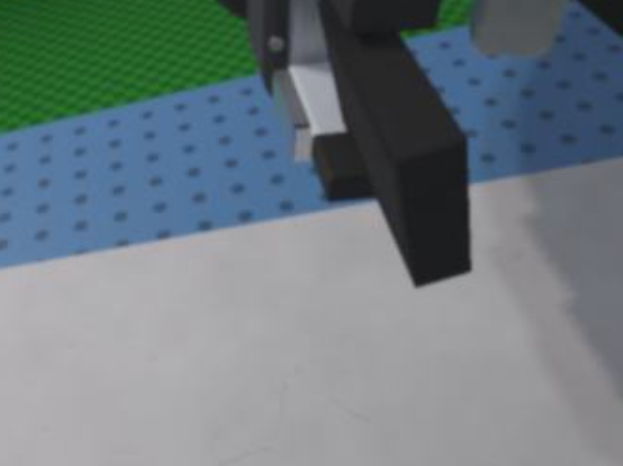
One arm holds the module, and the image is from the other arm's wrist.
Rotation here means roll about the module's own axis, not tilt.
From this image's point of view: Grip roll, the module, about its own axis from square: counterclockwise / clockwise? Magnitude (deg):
Counterclockwise, 17°
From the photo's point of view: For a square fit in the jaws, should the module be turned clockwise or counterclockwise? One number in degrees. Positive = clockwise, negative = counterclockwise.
17
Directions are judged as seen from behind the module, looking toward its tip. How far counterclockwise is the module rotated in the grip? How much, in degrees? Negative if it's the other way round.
-17
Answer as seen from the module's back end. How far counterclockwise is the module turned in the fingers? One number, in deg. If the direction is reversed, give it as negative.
-17
